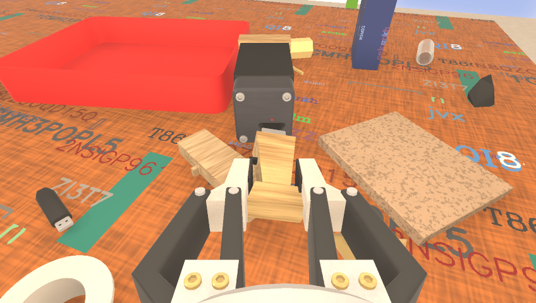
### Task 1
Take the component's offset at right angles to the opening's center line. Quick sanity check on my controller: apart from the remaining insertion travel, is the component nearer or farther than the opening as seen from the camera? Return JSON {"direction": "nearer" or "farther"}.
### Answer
{"direction": "nearer"}
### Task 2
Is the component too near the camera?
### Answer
Yes
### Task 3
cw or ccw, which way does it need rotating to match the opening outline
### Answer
ccw
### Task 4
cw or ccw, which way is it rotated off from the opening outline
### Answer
cw
